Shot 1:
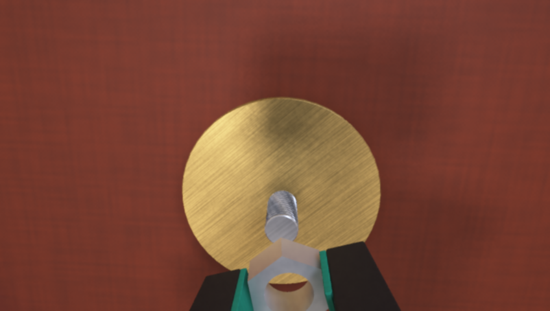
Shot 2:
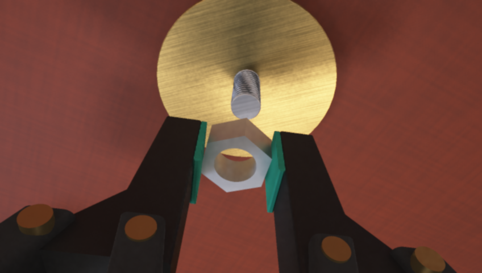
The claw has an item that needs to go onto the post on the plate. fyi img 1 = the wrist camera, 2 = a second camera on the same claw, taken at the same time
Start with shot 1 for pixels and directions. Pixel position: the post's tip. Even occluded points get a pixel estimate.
(281, 230)

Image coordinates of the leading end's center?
(287, 272)

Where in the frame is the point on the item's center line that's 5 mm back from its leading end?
(288, 285)

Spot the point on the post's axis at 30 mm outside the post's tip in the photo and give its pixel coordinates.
(279, 296)

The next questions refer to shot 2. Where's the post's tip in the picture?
(245, 107)

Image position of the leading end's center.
(237, 145)

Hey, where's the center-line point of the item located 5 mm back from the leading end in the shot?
(236, 157)

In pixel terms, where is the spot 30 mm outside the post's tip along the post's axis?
(243, 167)

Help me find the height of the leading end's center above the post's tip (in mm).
22 mm

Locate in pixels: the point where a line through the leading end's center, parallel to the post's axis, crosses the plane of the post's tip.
(240, 106)

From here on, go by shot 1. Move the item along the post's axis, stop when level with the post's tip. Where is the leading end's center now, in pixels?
(287, 229)

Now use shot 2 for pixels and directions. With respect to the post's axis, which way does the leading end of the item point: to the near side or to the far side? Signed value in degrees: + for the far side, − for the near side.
0

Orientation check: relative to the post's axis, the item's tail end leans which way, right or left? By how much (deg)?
left, 2°

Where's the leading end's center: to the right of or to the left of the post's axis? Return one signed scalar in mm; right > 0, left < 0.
-2
